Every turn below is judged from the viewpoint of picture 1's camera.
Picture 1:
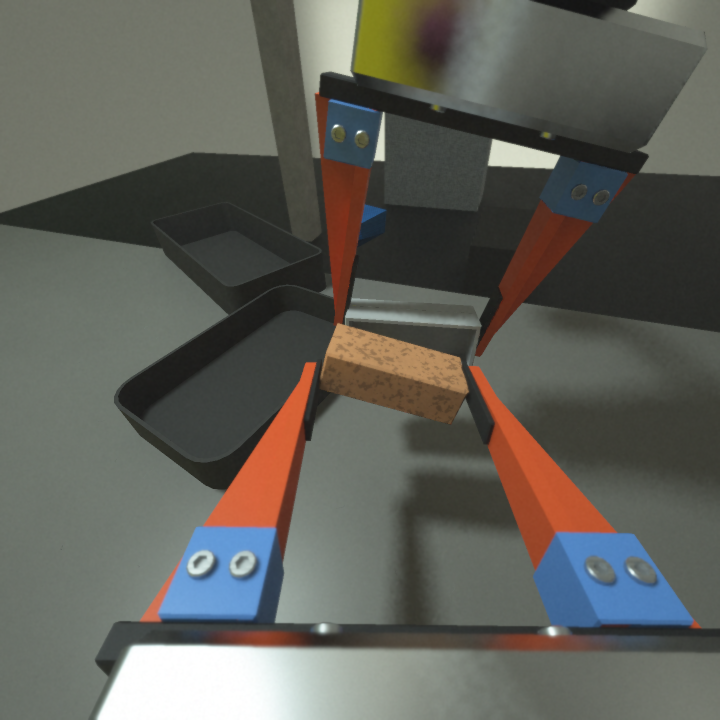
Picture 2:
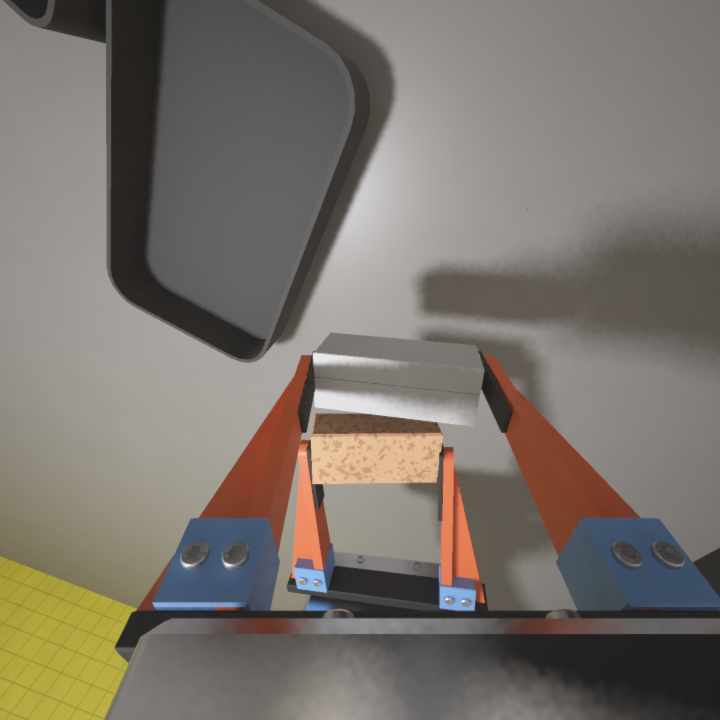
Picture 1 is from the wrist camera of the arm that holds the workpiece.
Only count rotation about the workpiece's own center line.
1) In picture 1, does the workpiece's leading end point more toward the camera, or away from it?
Away
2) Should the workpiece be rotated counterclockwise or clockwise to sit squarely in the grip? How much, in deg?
Counterclockwise, 13°
